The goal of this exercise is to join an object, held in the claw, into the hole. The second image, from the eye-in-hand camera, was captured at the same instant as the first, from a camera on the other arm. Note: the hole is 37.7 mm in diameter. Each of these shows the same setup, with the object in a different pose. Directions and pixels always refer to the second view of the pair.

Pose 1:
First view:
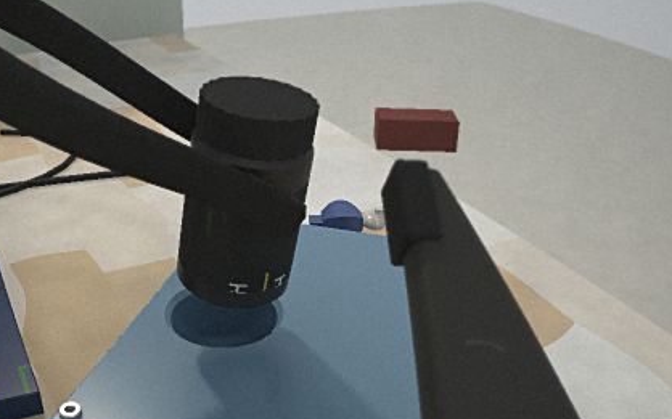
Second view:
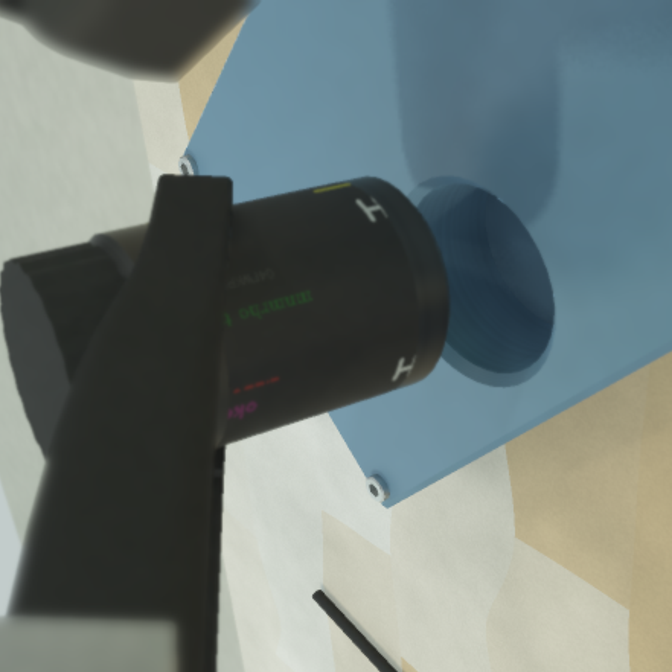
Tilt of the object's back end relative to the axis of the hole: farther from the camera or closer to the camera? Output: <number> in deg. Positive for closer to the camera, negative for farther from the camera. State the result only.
-2

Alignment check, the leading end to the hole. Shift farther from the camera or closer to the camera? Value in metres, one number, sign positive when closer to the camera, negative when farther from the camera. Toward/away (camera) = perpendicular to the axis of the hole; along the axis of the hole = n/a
-0.0056

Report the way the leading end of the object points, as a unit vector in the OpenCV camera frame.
[0.87, -0.26, 0.42]

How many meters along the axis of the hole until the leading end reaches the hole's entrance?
0.0190 m

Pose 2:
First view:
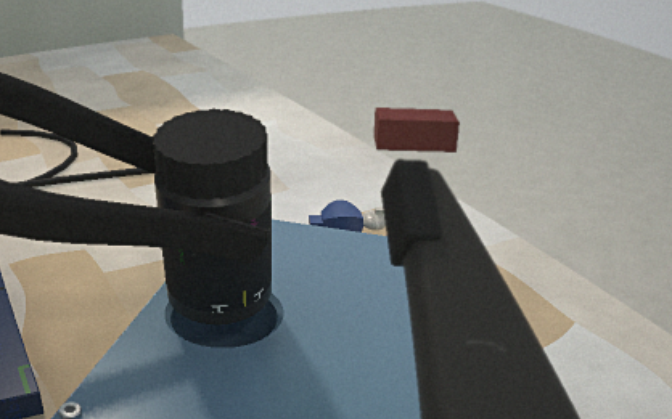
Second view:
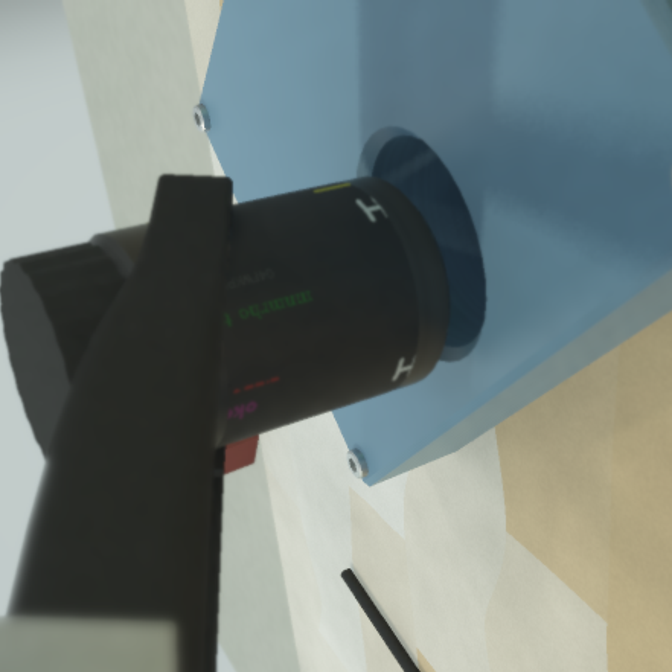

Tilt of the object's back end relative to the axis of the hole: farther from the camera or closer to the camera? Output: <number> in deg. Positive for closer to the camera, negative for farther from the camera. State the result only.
+8

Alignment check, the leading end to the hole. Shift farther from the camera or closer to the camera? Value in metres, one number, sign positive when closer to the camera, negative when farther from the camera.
+0.0029

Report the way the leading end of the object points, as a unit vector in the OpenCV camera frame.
[0.87, -0.26, 0.42]

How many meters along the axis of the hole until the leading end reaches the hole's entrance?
0.0049 m

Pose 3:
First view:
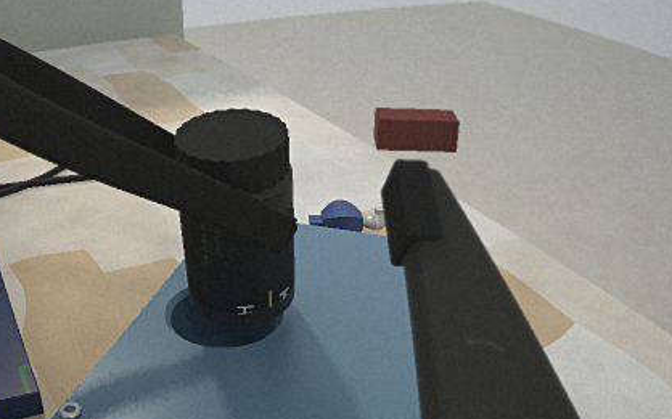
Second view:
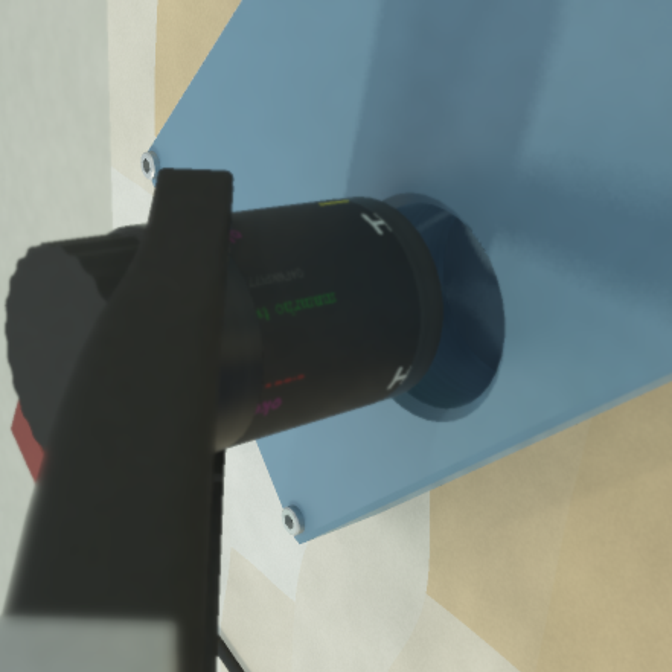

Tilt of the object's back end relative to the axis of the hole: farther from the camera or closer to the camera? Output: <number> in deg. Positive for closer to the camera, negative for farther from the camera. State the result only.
+7

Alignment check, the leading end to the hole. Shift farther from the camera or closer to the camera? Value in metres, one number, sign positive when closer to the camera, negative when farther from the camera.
+0.0052

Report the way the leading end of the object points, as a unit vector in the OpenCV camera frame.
[0.76, -0.19, 0.62]

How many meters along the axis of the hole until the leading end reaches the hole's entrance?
0.0055 m
